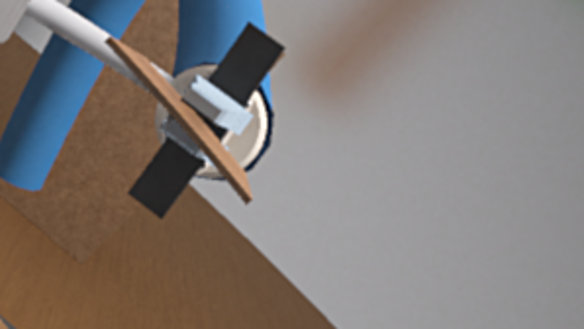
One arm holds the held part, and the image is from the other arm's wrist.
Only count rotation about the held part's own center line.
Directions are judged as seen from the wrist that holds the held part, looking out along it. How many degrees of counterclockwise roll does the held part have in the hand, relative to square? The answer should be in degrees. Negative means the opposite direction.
13
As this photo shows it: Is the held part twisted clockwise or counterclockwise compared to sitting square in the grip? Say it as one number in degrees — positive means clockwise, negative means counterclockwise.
13
